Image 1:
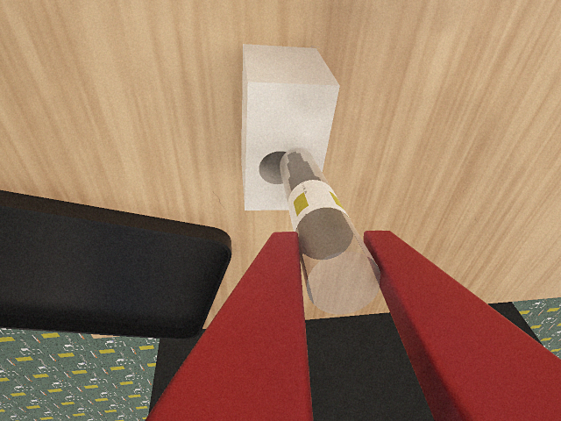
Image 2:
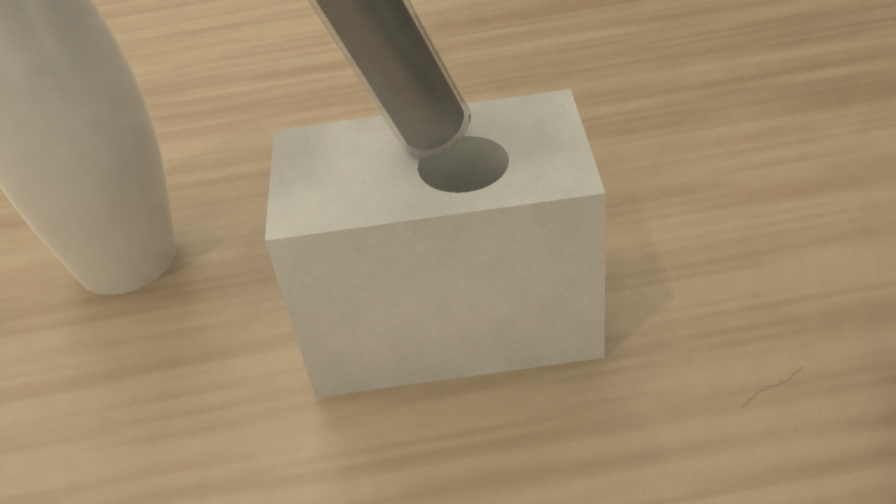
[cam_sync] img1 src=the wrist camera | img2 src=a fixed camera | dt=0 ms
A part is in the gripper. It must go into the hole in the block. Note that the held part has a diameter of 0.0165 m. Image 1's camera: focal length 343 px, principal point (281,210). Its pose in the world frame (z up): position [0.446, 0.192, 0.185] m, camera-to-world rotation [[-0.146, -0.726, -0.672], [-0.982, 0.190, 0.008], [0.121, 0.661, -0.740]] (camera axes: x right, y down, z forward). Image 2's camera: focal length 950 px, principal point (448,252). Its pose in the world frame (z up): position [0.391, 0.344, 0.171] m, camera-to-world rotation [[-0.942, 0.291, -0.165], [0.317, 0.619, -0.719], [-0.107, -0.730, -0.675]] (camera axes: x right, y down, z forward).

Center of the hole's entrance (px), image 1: (278,168)
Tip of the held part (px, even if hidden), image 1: (297,165)
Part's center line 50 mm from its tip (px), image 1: (313,206)
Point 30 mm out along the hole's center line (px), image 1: (287,209)
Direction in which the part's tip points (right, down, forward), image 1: [-0.07, -0.40, 0.92]
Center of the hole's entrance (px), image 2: (463,163)
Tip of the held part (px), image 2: (437,130)
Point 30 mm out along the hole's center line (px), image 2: (447,37)
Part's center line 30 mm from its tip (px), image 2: (373,22)
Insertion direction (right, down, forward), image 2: [0.11, 0.73, 0.68]
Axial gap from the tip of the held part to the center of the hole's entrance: 4 mm
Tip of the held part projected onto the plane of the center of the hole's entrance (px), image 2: (439,144)
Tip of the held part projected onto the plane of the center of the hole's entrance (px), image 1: (295,160)

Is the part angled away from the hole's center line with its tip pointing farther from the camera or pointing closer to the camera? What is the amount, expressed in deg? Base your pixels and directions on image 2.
Farther, 5°

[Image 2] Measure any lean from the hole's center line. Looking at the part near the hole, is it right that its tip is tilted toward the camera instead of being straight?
No

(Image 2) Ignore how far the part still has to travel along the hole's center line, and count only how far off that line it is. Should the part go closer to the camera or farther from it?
Closer

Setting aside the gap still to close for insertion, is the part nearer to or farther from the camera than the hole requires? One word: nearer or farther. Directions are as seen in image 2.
farther
